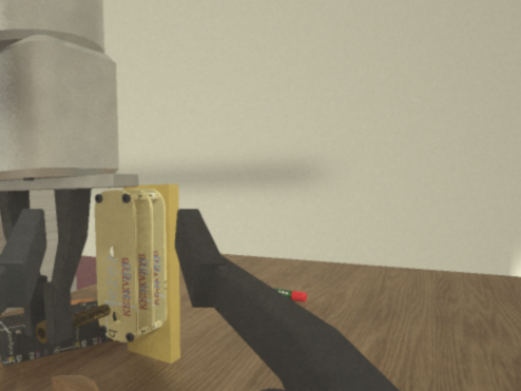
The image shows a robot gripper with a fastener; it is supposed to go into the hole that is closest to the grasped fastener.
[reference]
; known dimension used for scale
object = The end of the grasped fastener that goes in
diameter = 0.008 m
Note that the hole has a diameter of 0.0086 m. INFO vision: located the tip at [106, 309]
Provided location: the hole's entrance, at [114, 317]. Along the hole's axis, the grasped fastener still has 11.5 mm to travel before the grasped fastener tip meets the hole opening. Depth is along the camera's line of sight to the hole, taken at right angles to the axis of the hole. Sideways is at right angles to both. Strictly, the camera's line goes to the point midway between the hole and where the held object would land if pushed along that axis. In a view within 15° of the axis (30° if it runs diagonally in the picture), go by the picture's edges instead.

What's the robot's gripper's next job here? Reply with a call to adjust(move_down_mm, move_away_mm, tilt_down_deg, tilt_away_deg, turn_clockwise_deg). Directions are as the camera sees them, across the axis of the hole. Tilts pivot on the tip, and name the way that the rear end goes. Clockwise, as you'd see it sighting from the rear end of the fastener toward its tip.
adjust(7.1, 6.8, 0, 0, 0)
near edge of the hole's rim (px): [119, 316]
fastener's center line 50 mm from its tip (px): [46, 331]
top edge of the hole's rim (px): [112, 311]
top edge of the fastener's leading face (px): [104, 304]
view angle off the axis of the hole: 45°
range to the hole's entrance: 28.4 cm
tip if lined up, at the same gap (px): [103, 322]
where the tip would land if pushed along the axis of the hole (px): [118, 305]
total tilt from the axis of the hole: 0°
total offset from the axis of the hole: 9.8 mm
